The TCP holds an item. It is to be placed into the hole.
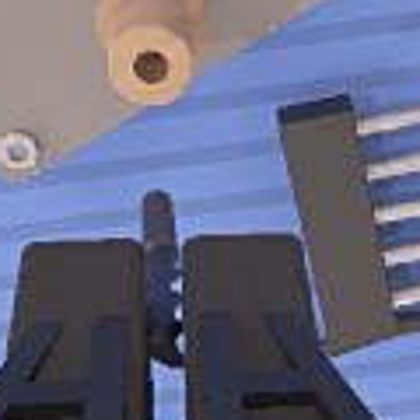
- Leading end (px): (157, 204)
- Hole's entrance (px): (151, 67)
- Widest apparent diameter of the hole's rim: 36 px
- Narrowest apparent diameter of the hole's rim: 33 px
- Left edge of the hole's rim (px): (133, 67)
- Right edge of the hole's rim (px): (169, 67)
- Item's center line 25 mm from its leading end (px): (160, 255)
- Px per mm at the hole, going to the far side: 7.1
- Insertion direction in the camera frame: [-0.11, -0.50, 0.86]
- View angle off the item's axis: 11 degrees
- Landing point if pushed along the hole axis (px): (156, 79)
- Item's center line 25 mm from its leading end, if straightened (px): (157, 329)
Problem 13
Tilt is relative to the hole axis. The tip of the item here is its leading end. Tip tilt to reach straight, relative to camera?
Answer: 18° toward the camera.
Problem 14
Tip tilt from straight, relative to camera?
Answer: 18° away from the camera.
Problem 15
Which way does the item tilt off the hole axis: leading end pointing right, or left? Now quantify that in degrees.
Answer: 1 degree left
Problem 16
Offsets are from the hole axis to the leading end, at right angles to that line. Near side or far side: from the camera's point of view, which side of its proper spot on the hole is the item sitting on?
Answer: Far side
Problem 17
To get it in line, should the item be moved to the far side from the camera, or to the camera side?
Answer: To the camera side, 1.7 mm.
